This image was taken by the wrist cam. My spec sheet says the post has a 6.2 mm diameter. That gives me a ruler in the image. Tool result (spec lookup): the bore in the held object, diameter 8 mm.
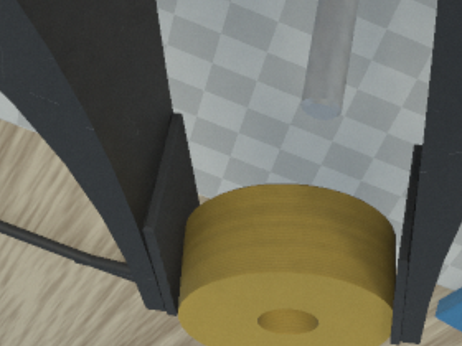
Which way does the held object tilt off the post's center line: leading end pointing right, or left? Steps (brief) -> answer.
Leading end at [291, 237]
10 mm back along its center line: [288, 304]
If it were straight, that would be at [279, 306]
The difference has a component of 8.3 px right
At about 7.64 px/mm, that's 8.3 / 7.64 = 1.1 mm
Its rear end leans asin(1.1 / 10) = 6° that way, so its leading end points left
Final answer: left

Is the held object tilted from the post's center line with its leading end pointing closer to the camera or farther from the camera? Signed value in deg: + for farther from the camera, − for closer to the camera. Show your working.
Leading end at [291, 237]
10 mm back along its center line: [288, 304]
If it were straight, that would be at [279, 306]
The difference has a component of 3.1 px closer to the camera
At about 2.35 px/mm, that's 3.1 / 2.35 = 1.3 mm
Its rear end leans asin(1.3 / 10) = 7° that way, so its leading end points farther from the camera
Final answer: 7

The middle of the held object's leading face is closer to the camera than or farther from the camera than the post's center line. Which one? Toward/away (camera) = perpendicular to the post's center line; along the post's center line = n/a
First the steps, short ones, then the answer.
Leading end at [291, 237], post at [320, 111]
Gap along the axis ≈ 24.8 mm
Pushed straight on, it lands at [318, 75]
Its miss has a component of 35.4 px closer to the camera
Scale that way ≈ 3.31 px/mm
Offset = 35.4 / 3.31 = 10.7 mm
Final answer: closer

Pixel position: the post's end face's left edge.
[304, 108]

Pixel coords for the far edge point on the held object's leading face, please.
[285, 283]
